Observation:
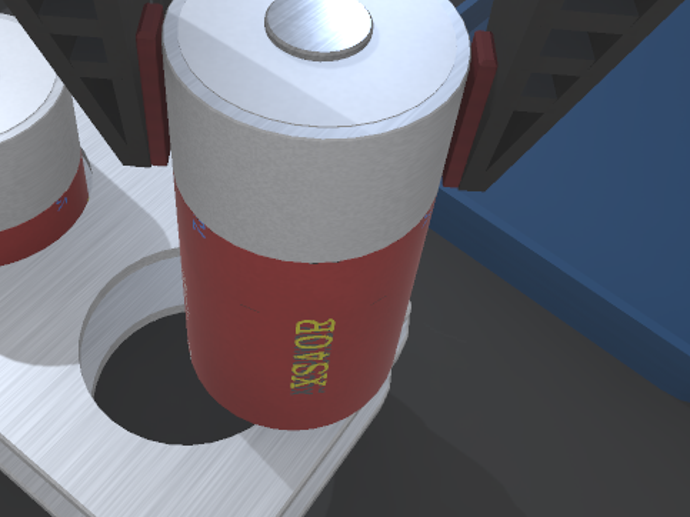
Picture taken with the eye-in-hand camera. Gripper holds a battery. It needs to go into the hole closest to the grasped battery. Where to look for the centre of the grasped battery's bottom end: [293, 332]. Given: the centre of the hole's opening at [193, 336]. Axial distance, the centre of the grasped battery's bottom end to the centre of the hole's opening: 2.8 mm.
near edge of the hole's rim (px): [181, 445]
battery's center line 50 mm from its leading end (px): [312, 103]
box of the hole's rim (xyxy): [79, 246, 303, 445]
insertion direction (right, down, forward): [-0.11, 0.67, 0.73]
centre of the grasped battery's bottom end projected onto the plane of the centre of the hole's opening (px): [291, 341]
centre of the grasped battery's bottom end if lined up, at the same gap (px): [193, 327]

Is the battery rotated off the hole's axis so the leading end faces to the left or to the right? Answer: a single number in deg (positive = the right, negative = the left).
2

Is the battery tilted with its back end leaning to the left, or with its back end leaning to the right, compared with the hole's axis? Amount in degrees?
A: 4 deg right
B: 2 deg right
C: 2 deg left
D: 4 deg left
C

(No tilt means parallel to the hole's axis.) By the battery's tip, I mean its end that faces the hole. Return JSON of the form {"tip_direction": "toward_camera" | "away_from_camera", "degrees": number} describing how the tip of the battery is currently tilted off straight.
{"tip_direction": "toward_camera", "degrees": 2}
